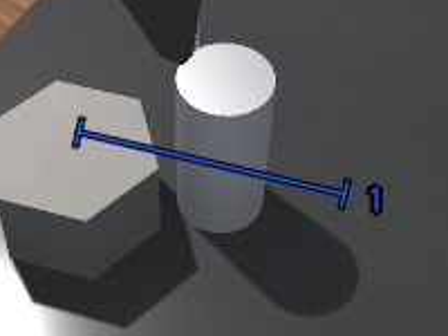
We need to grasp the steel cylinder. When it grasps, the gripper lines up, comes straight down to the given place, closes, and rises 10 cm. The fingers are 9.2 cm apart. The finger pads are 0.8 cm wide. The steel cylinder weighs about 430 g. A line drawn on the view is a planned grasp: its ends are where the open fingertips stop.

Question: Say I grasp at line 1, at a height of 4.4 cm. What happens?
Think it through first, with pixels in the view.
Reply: Open fingertips: (78, 132) and (344, 194)
Way in: clear.
The fingers overlap it by 2.2 cm from their tips.
They meet a corner or a slope.
That's too steep for friction to hold.
Answer: It slips out as the fingers close.
